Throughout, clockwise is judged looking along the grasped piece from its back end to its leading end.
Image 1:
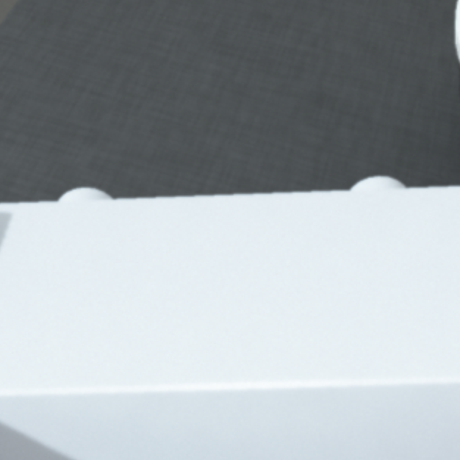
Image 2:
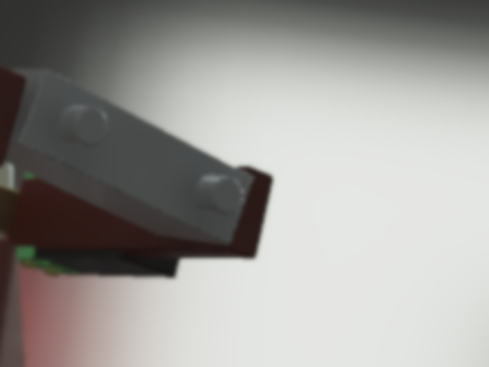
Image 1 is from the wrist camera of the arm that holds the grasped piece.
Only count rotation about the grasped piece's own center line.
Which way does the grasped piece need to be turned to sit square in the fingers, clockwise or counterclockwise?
Clockwise

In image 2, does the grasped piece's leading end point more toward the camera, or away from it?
Toward
